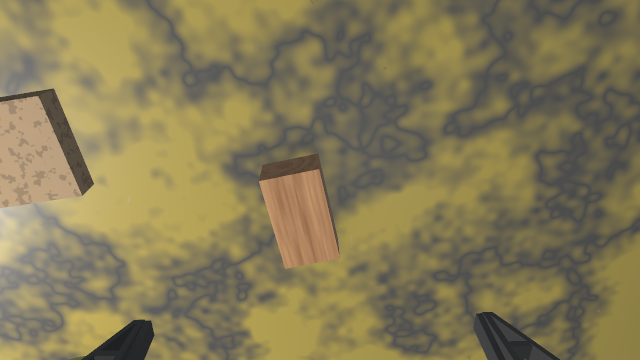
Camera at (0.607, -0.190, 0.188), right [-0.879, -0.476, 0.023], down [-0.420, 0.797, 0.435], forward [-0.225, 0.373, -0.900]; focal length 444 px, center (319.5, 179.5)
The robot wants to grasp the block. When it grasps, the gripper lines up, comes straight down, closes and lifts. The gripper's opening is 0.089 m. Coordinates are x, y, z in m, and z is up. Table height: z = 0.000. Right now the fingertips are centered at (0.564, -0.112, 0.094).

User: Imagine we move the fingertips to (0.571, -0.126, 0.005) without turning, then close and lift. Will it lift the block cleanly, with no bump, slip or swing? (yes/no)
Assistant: no

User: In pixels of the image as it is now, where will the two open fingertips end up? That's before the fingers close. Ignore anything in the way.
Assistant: (212, 152) and (412, 149)

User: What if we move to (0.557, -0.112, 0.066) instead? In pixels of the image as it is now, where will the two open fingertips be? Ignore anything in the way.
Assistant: (200, 272) and (462, 267)
